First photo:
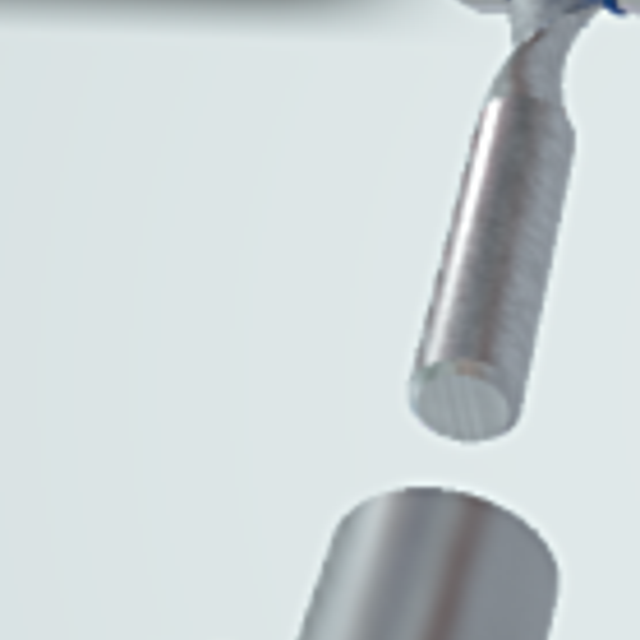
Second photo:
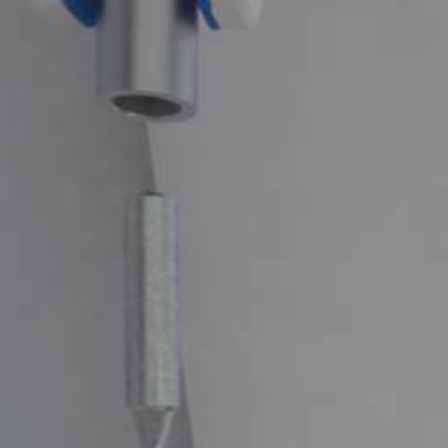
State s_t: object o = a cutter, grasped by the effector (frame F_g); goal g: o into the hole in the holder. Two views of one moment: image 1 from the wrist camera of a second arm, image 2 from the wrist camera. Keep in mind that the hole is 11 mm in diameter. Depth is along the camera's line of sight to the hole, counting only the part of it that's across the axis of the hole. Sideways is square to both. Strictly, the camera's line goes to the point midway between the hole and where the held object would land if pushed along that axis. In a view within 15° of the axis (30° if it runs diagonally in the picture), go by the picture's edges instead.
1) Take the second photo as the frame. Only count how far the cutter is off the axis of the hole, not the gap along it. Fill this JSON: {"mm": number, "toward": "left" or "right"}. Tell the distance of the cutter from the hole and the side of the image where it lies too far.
{"mm": 1, "toward": "right"}
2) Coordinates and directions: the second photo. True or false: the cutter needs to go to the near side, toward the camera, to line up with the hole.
False
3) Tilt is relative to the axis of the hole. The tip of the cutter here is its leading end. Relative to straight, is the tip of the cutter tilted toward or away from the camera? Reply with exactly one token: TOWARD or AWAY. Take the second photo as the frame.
AWAY
